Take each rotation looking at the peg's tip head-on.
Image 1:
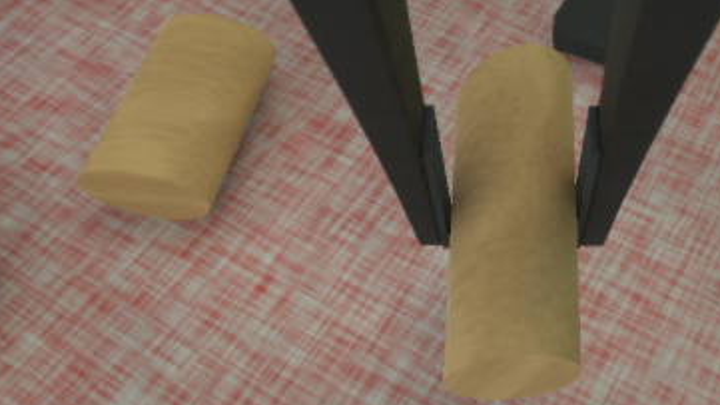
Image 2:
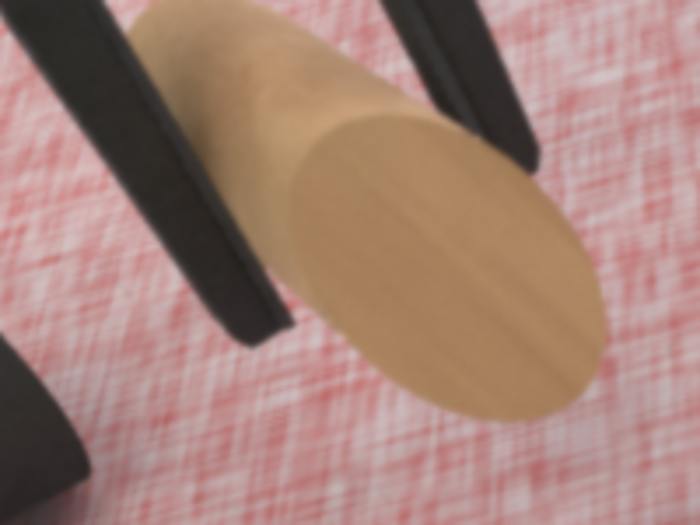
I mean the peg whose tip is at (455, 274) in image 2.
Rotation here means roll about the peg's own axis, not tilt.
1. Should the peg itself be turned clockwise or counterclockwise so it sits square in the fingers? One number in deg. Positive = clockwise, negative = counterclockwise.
18
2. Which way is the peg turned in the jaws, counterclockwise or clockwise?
counterclockwise
